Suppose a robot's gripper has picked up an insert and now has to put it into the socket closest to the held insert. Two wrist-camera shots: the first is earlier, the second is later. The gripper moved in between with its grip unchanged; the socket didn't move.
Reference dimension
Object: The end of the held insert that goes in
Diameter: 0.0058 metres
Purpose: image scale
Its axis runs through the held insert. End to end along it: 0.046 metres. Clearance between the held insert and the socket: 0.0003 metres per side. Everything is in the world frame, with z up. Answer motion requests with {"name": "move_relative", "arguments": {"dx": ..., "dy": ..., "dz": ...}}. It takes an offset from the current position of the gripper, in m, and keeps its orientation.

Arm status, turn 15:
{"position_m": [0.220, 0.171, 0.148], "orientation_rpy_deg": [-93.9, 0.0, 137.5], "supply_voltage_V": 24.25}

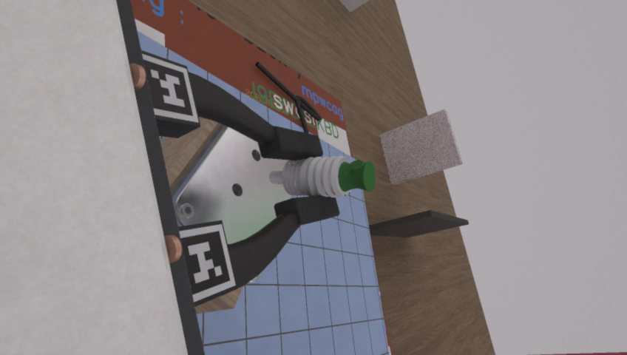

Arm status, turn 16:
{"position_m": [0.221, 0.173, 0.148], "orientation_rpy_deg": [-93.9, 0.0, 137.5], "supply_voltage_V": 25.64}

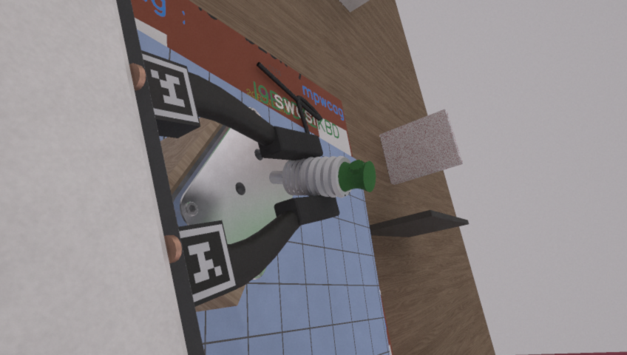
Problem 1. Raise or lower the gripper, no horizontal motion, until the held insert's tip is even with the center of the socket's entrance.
{"name": "move_relative", "arguments": {"dx": 0.000, "dy": 0.000, "dz": -0.019}}
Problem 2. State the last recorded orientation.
[-93.9, 0.0, 137.5]
